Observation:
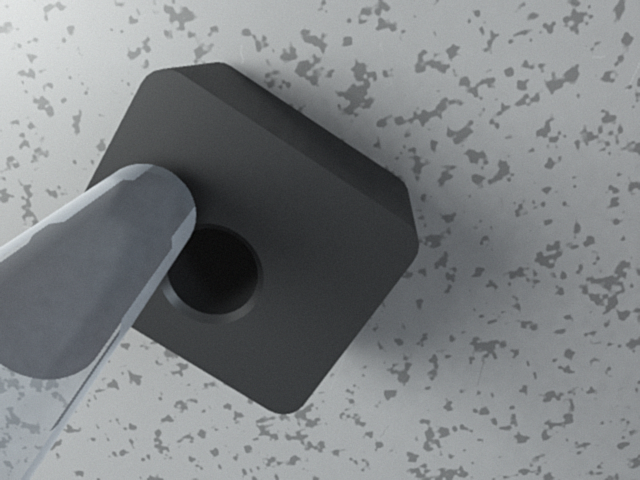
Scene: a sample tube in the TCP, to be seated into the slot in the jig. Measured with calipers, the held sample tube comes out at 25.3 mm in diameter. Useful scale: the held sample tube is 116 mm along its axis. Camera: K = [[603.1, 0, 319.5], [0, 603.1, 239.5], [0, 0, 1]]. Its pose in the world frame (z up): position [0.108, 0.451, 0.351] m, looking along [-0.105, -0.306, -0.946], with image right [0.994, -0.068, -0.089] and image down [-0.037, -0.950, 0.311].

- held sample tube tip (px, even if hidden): [148, 210]
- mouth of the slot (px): [210, 275]
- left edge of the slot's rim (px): [164, 273]
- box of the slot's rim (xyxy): [164, 230, 256, 317]
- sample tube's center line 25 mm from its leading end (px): [117, 241]
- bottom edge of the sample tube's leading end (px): [152, 251]
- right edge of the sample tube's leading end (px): [191, 210]
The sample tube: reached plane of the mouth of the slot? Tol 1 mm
no
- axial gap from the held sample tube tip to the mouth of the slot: 5.1 mm
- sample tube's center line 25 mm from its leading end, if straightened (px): [107, 240]
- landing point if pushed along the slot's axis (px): [154, 205]
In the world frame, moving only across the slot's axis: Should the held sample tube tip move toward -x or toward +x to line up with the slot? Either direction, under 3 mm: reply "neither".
+x
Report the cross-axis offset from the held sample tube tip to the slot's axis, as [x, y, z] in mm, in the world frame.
[12.7, -20.5, 0.0]
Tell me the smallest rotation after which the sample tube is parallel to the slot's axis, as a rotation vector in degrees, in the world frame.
[-1, -5, 0]
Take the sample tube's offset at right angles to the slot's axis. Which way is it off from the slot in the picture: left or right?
Left
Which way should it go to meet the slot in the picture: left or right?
Right
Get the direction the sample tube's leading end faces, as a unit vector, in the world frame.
[-0.09, 0.01, -1.00]
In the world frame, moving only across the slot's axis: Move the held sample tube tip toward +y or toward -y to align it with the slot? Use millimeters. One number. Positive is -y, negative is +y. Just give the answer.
20.5
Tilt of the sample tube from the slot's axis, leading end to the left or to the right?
left
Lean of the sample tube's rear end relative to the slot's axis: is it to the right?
yes
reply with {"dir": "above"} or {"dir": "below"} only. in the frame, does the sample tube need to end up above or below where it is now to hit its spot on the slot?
{"dir": "below"}
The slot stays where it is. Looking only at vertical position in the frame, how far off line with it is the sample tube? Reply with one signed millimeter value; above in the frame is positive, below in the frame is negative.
+19.6 mm
